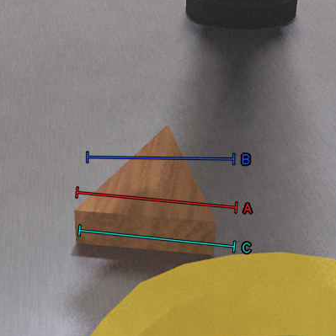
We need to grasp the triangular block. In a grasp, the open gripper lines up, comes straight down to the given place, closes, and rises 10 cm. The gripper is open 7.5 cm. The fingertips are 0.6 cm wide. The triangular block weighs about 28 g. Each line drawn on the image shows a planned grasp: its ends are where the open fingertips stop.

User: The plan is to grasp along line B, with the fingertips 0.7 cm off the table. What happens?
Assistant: It's held firmly, and lifts cleanly.
